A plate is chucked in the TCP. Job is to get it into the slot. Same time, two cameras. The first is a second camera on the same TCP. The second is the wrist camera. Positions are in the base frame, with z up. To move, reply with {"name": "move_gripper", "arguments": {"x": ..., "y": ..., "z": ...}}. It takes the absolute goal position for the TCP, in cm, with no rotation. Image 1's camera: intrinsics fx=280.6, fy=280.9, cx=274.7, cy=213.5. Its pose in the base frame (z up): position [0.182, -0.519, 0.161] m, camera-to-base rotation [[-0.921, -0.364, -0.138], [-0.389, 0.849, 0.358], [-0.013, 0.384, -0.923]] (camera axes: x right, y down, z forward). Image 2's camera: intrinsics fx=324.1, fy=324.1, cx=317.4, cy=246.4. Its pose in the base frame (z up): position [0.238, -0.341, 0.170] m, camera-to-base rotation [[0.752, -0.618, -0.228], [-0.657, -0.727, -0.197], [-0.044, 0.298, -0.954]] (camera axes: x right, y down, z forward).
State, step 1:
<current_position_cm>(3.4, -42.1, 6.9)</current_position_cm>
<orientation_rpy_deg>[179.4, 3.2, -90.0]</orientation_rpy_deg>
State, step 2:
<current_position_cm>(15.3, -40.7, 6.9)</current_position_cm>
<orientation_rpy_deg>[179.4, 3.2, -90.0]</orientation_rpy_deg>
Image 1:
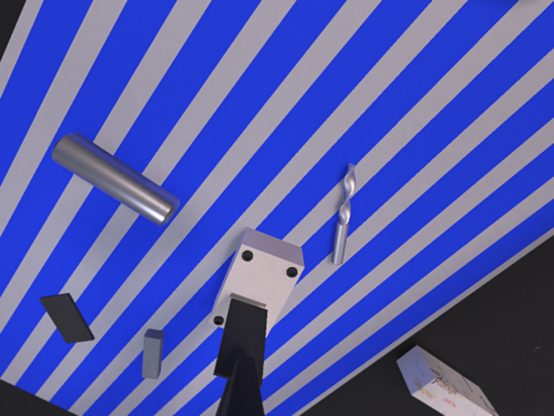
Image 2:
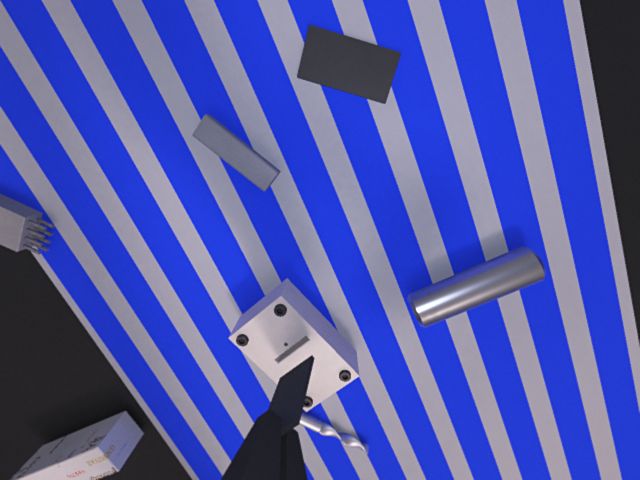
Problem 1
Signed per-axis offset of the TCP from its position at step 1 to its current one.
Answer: (11.9, 1.4, 0.0)
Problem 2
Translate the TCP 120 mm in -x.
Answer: {"name": "move_gripper", "arguments": {"x": 3.3, "y": -40.7, "z": 6.9}}
